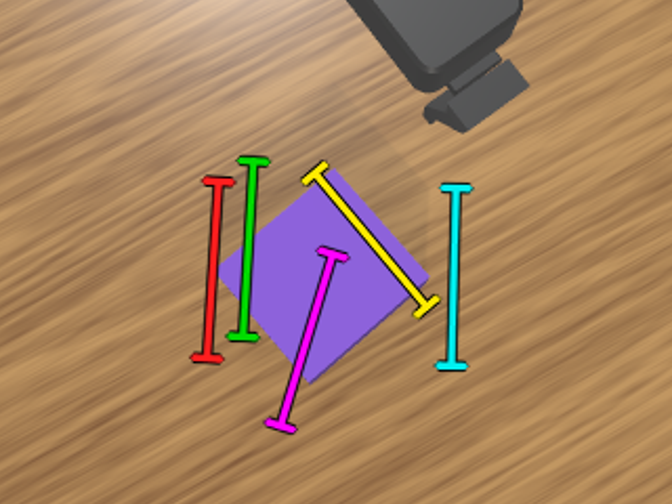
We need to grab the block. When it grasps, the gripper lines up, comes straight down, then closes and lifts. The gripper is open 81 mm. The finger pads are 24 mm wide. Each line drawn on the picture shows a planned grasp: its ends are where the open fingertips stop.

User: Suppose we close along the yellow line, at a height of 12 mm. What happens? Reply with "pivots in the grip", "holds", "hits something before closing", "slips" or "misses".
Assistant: holds
